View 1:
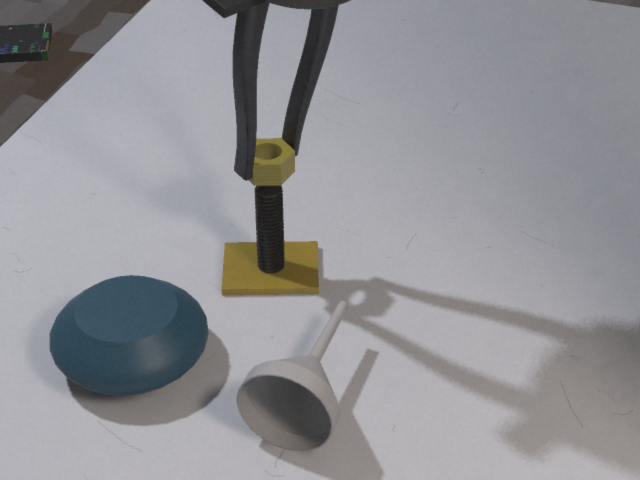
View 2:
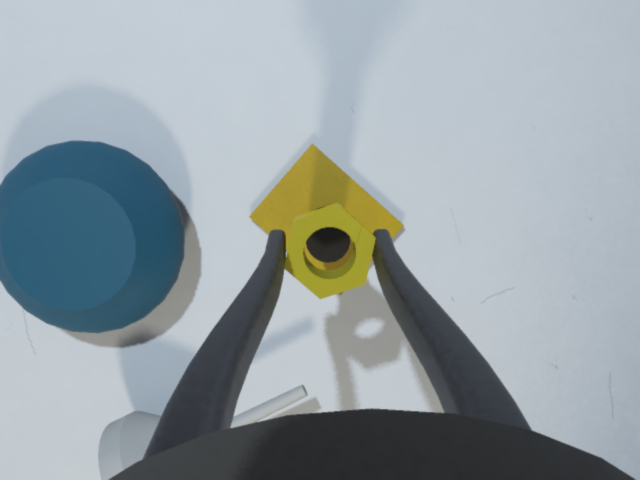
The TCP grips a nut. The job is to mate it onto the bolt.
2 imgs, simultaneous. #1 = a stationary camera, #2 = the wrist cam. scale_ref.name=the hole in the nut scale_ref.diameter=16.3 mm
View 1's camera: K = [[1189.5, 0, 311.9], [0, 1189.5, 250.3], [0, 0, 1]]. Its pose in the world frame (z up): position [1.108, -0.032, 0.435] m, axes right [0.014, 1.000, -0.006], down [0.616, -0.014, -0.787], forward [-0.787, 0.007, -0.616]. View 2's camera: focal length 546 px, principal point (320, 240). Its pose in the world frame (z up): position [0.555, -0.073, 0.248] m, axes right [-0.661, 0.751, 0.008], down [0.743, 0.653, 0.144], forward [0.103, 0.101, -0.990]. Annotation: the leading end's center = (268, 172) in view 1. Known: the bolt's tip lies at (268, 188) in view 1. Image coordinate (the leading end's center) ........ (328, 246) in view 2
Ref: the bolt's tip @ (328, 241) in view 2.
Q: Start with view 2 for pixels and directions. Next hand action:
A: It's lined up and straight, so push it straight on.
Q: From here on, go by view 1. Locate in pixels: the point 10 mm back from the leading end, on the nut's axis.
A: (267, 156)
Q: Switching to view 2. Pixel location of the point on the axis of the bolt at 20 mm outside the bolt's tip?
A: (329, 250)
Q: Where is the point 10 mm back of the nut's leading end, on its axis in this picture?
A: (329, 251)
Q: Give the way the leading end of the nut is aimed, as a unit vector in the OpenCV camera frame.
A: [0.00, -0.14, 0.99]
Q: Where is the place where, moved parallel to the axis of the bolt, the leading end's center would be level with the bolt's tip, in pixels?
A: (328, 241)
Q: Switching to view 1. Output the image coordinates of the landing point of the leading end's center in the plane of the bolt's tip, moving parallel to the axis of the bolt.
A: (268, 188)
